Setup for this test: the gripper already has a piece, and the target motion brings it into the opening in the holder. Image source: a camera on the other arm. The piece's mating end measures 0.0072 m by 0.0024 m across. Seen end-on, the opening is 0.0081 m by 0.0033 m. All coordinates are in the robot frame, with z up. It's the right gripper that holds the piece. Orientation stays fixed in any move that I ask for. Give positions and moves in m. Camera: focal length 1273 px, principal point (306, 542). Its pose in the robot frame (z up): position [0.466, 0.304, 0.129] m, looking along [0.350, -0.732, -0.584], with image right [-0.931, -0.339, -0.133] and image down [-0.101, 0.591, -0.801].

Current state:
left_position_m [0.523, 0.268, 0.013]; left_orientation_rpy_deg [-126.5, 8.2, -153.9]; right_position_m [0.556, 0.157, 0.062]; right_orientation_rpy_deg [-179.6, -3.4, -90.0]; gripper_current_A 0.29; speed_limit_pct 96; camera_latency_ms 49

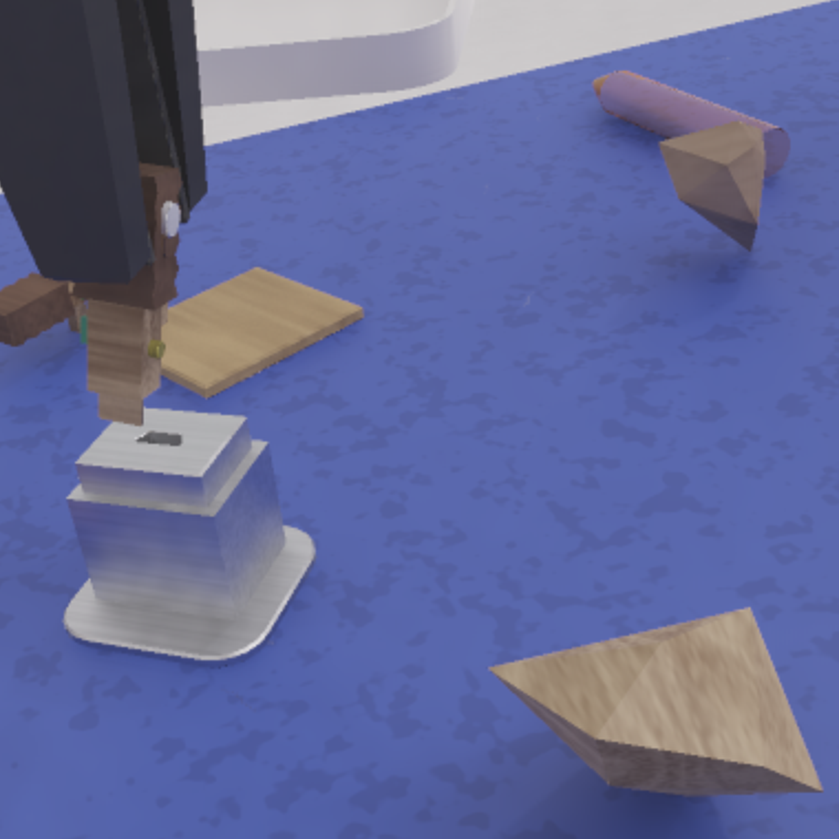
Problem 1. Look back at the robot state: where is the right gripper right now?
[0.556, 0.157, 0.062]
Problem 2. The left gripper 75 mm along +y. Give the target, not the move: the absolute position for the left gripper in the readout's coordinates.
[0.523, 0.343, 0.013]
